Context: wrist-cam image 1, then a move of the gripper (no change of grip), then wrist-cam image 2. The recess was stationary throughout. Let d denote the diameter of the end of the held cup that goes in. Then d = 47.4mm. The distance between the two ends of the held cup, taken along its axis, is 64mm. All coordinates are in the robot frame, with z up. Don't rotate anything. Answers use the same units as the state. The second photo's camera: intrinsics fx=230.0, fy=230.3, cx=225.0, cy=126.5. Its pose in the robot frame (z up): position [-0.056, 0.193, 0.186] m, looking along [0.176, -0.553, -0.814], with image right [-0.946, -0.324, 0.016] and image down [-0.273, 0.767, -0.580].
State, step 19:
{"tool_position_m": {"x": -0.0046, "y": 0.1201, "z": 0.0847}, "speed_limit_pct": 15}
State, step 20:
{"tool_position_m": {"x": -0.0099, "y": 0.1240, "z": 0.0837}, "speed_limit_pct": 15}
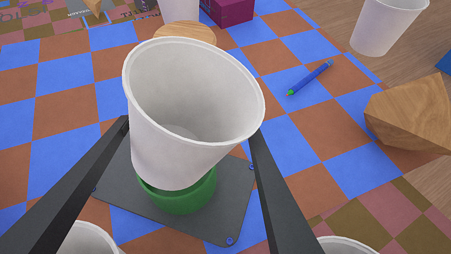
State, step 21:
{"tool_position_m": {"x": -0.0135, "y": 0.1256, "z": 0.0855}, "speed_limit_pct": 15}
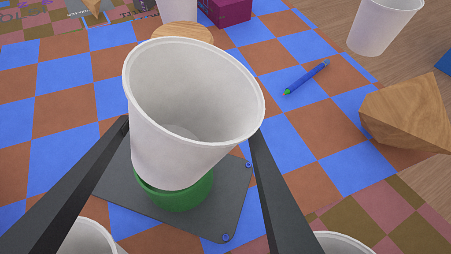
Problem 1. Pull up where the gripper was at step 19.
{"x": -0.0046, "y": 0.1201, "z": 0.0847}
